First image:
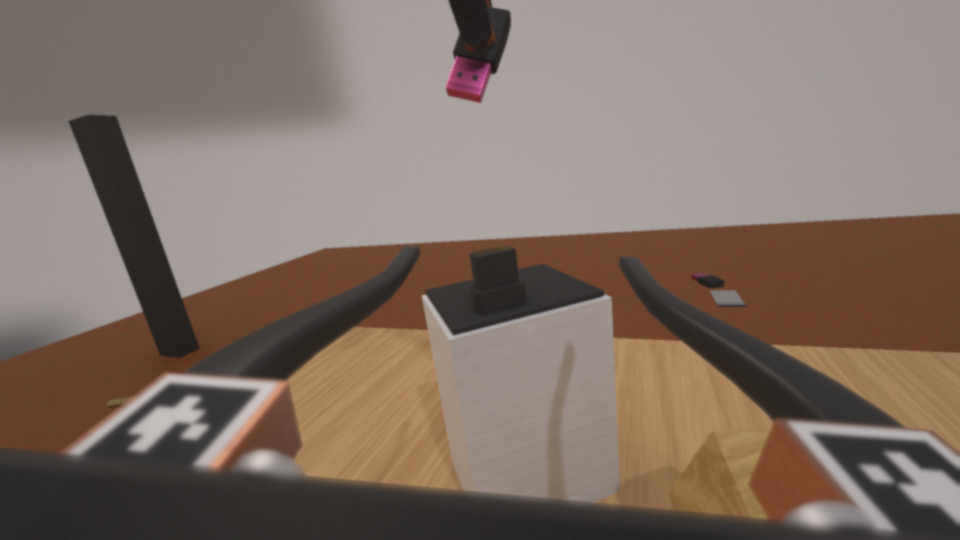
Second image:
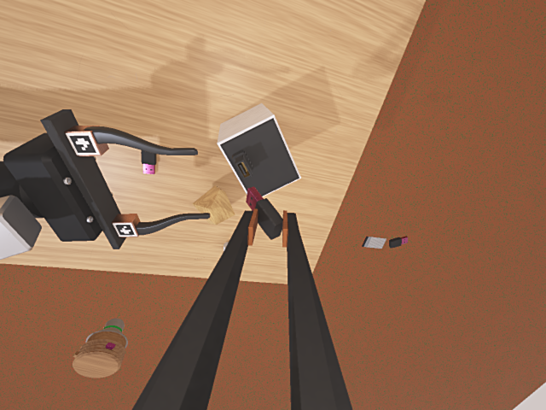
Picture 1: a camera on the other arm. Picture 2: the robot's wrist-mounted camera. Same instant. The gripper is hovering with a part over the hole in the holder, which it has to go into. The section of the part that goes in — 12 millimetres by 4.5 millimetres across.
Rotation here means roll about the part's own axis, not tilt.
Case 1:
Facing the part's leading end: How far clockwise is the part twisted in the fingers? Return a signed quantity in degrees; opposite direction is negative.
-11.8
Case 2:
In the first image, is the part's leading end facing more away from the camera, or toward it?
toward
